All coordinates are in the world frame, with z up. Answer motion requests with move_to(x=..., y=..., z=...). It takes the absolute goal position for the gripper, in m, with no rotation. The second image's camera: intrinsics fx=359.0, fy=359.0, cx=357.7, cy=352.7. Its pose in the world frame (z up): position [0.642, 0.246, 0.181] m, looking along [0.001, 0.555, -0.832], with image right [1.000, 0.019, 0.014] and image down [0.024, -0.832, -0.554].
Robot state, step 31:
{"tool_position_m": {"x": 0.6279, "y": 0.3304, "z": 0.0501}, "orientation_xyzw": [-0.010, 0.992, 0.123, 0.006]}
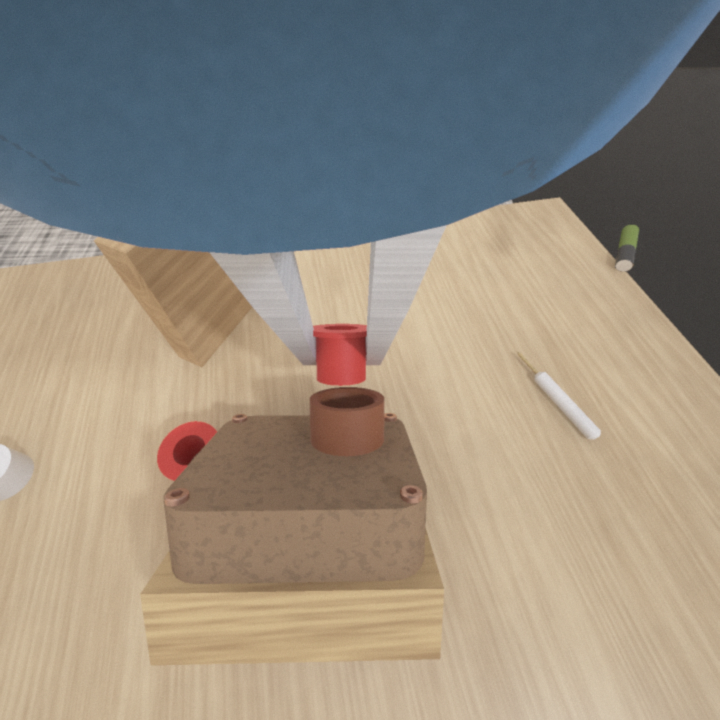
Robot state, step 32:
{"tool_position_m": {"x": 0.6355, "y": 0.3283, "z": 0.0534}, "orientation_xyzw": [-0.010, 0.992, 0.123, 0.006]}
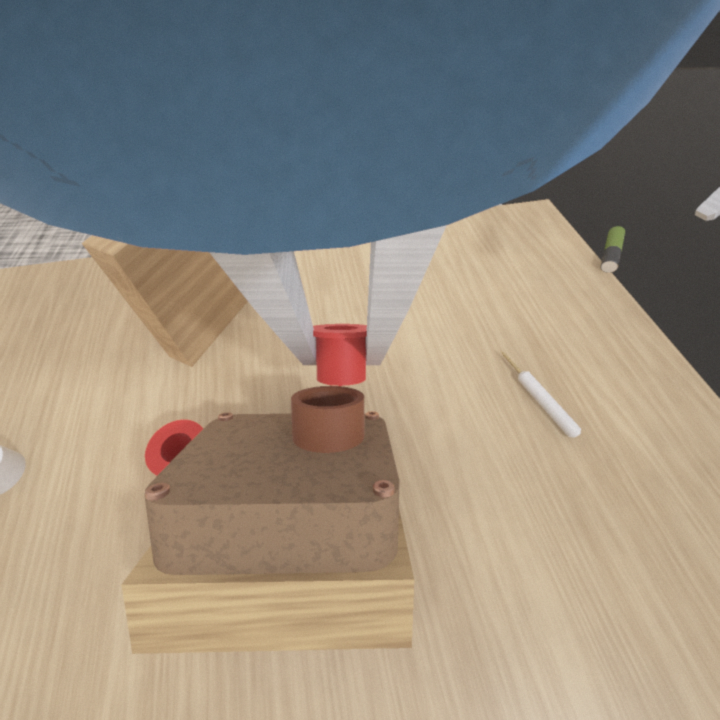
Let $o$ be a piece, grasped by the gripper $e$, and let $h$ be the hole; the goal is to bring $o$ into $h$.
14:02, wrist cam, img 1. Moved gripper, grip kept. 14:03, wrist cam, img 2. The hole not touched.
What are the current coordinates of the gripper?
{"x": 0.6355, "y": 0.3283, "z": 0.0534}
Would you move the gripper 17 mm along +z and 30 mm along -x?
move_to(x=0.6055, y=0.3283, z=0.0704)
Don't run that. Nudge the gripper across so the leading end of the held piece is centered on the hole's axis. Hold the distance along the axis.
move_to(x=0.6306, y=0.3228, z=0.0587)
